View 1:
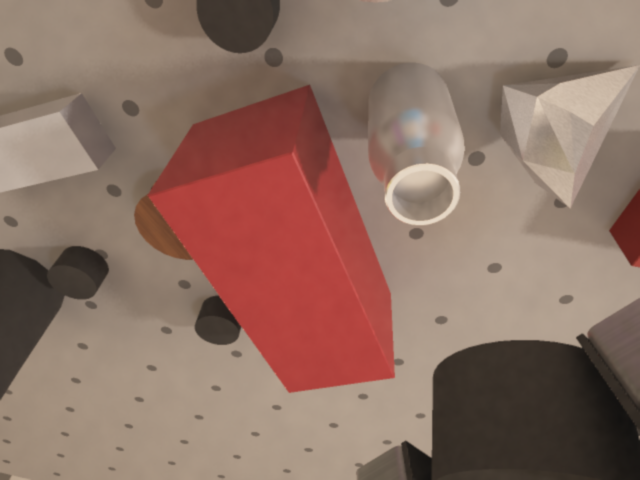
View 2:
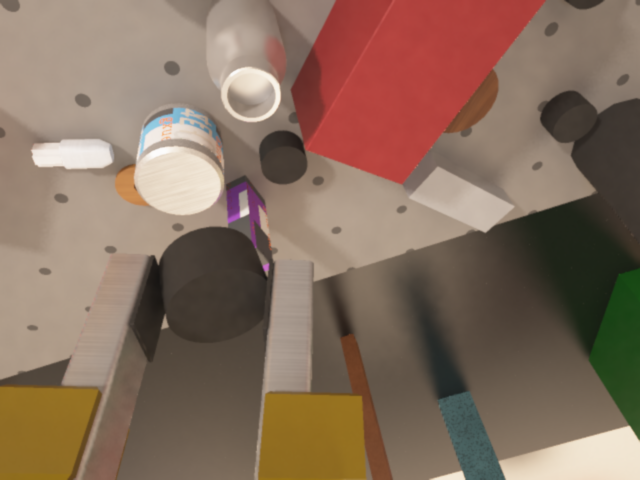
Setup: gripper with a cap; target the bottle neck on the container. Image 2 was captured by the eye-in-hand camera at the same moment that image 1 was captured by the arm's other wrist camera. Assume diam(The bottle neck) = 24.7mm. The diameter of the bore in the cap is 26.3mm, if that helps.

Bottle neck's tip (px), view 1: (422, 196)
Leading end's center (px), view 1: (522, 381)
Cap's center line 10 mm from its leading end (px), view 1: (528, 442)
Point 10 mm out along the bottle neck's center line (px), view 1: (425, 214)
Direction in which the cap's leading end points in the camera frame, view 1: [0.16, -0.77, 0.62]
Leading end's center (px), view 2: (209, 264)
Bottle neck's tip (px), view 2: (251, 96)
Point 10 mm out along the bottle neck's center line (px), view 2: (253, 109)
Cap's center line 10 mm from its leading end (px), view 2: (215, 287)
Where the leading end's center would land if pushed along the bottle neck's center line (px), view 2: (207, 117)
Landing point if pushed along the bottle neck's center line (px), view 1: (454, 144)
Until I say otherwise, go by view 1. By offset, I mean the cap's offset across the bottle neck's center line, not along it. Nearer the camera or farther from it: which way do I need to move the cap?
Farther from it.
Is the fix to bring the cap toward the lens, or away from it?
Away from the lens, 16.4 mm.
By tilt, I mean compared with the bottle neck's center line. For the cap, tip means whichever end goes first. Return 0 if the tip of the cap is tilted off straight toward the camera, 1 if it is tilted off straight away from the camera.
0
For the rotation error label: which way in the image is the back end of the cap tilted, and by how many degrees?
Left, 8°
